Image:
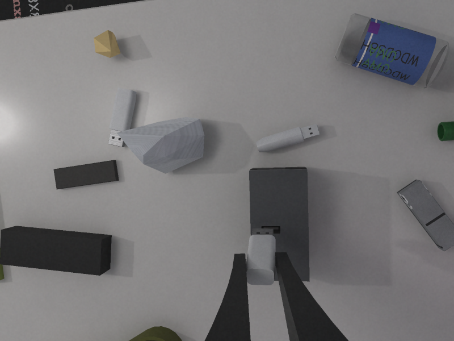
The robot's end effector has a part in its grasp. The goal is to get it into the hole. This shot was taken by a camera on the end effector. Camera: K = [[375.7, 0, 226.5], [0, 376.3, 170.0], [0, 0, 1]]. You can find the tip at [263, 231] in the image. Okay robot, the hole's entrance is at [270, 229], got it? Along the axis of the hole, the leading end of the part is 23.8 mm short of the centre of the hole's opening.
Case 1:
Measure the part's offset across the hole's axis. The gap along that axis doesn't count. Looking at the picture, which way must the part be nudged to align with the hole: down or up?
Down

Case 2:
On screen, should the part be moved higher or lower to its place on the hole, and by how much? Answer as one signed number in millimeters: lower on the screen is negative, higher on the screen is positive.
-3.5 mm

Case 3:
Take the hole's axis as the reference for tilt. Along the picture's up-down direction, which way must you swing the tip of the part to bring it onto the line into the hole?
Downward

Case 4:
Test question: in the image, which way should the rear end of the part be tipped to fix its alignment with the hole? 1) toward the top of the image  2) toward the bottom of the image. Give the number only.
1

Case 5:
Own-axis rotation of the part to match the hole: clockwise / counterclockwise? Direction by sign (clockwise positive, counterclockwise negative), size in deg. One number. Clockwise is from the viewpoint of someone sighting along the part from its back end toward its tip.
-1

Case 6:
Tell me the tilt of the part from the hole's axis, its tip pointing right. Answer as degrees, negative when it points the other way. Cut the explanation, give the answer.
-1

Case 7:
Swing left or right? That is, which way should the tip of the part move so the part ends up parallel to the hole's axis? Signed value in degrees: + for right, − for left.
+1
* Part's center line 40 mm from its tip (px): [260, 271]
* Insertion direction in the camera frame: [0.15, -0.04, 0.99]
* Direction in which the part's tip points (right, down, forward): [0.12, -0.34, 0.93]
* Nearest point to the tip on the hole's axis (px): [269, 237]
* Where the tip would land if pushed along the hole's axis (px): [265, 224]
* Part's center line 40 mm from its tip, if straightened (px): [258, 248]
